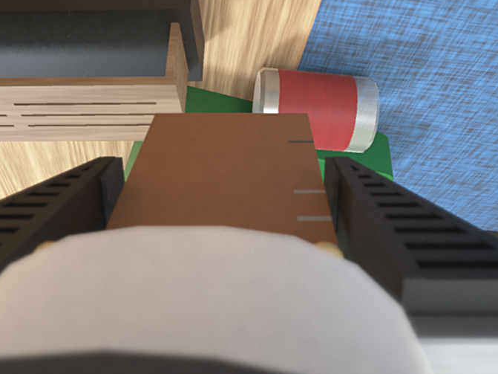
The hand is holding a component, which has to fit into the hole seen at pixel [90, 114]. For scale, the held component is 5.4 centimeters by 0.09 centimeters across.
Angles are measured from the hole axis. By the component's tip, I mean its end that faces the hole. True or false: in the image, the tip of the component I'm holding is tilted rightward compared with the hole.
True

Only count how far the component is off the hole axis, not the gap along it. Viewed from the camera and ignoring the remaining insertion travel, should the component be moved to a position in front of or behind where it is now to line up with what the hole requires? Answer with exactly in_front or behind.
behind

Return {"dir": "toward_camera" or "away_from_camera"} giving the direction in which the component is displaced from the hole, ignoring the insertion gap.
{"dir": "toward_camera"}

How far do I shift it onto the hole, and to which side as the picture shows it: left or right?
51.3 mm to the left

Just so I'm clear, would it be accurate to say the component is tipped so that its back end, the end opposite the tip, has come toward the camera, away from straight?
Yes

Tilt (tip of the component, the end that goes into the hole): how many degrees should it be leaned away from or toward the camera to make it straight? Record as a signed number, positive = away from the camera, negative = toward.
-31.4°

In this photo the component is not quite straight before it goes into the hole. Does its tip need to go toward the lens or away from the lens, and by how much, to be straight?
Toward the lens, 31.4°
